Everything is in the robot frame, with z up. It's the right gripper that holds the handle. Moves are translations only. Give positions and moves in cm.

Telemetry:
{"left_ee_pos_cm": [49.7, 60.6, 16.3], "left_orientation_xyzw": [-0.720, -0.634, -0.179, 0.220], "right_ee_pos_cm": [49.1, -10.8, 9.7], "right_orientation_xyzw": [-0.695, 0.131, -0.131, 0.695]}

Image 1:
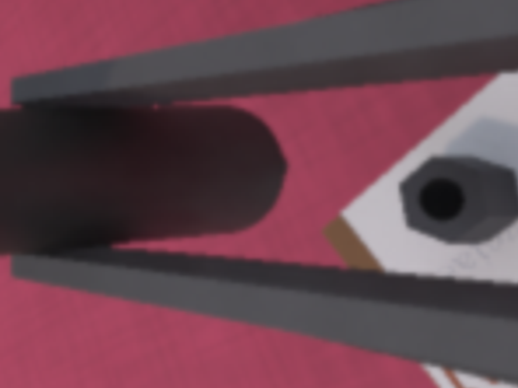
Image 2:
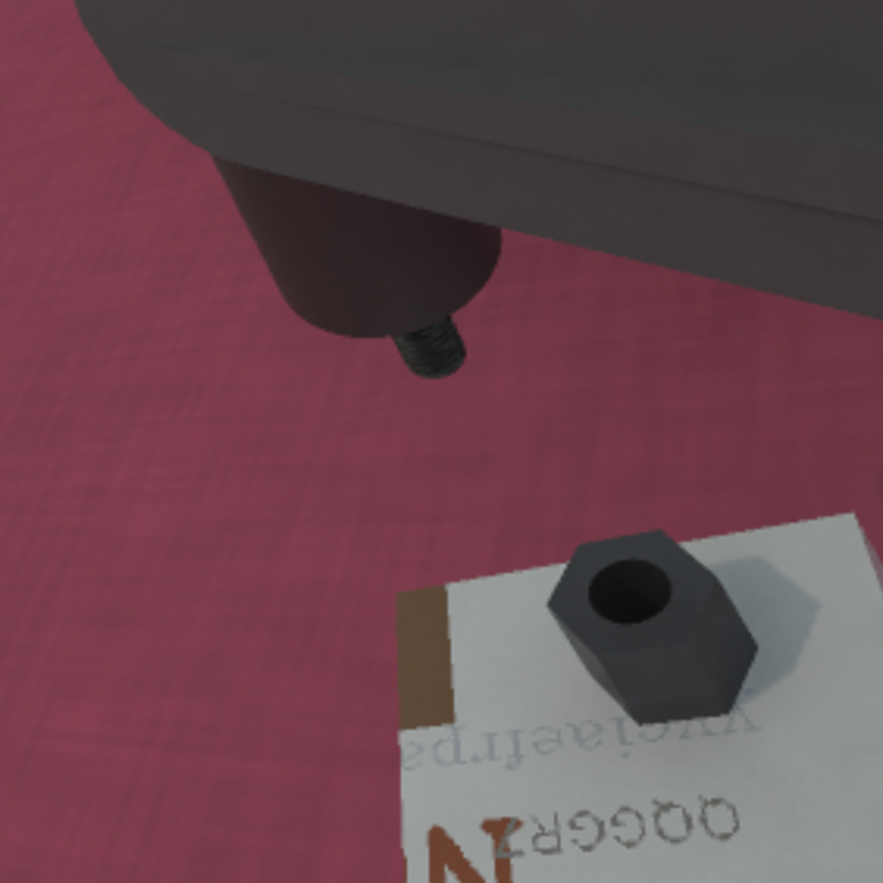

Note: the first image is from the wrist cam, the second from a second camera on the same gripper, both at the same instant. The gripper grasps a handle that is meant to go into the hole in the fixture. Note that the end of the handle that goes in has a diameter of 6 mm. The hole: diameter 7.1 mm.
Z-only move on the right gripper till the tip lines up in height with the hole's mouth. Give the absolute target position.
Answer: [49.1, -10.8, 7.8]
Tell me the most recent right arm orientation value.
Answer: [-0.695, 0.131, -0.131, 0.695]
